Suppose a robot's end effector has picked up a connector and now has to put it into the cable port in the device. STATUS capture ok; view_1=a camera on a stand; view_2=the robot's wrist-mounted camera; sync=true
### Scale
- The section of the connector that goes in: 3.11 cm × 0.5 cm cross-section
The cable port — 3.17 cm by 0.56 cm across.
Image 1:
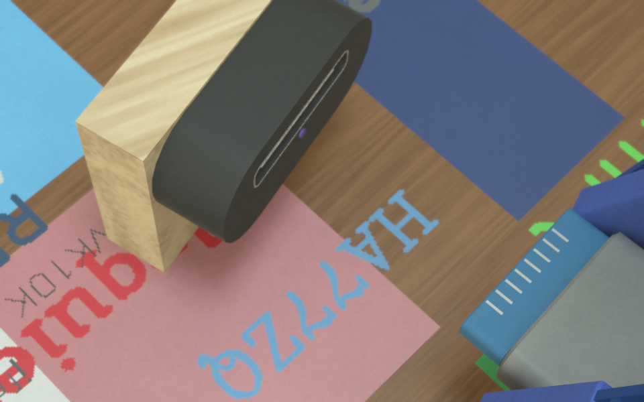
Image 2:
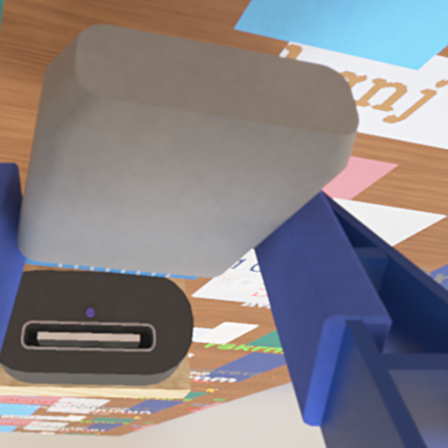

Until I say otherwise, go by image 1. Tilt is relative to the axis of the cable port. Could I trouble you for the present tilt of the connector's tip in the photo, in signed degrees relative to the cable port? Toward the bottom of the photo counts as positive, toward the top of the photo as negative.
-9°

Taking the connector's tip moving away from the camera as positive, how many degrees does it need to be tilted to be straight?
-5°

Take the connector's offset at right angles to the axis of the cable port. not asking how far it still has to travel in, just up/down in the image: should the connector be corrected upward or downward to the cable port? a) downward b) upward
b
